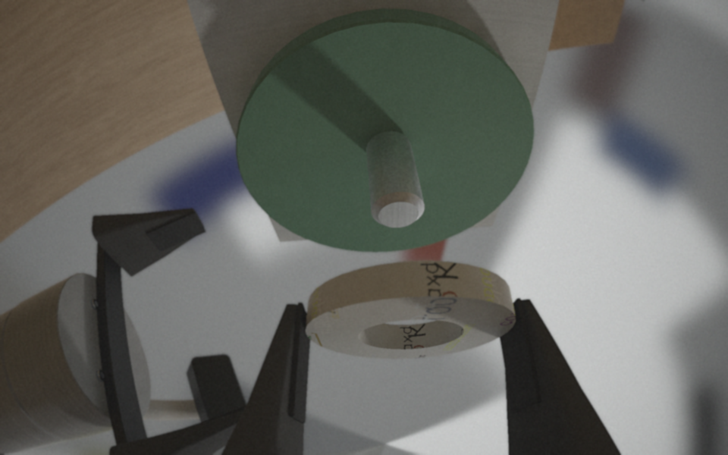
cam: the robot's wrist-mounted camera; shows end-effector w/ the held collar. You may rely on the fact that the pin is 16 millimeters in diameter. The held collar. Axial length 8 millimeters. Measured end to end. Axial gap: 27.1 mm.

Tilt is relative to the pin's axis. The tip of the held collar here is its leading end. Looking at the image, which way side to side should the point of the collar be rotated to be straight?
Left
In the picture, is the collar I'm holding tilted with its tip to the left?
No
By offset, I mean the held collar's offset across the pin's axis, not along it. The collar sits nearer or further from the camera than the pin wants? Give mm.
Further, 5.8 mm.
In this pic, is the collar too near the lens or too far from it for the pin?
Too far
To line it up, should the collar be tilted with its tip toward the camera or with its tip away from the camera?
Tilt it 2° with its tip away from the camera.
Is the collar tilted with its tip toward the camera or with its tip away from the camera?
It's tilted 2° with its tip toward the camera.
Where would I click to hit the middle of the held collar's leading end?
[409, 308]
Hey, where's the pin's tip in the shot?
[398, 215]
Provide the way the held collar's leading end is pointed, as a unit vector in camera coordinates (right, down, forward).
[0.01, -0.83, 0.56]
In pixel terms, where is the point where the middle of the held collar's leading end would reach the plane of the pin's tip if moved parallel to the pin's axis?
[399, 227]
